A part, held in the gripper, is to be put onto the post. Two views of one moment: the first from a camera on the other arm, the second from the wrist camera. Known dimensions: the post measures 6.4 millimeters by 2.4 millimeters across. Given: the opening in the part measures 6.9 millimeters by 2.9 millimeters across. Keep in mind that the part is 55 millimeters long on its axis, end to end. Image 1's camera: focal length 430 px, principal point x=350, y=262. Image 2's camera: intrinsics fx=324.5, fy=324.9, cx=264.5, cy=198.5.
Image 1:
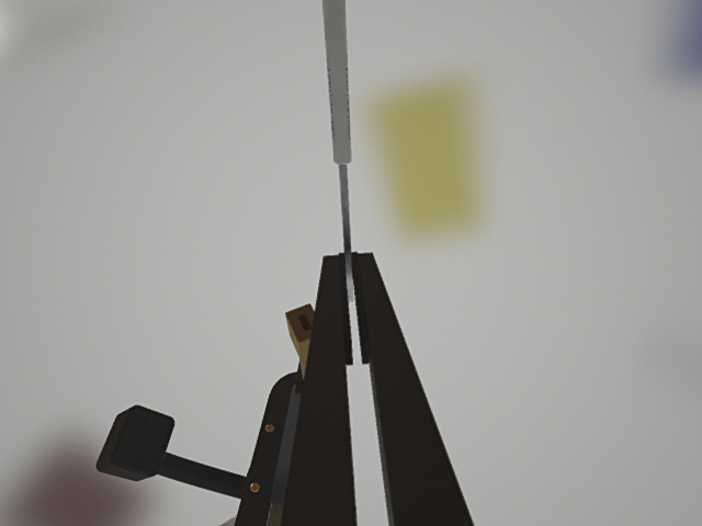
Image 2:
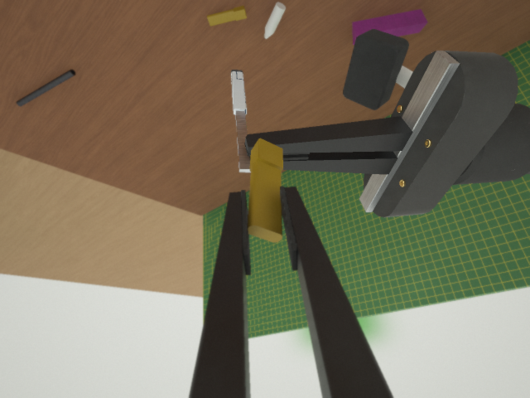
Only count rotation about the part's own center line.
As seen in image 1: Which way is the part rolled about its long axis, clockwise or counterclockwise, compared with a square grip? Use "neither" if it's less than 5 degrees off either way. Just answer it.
counterclockwise
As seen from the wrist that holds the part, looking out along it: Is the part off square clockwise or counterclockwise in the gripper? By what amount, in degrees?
32 degrees clockwise
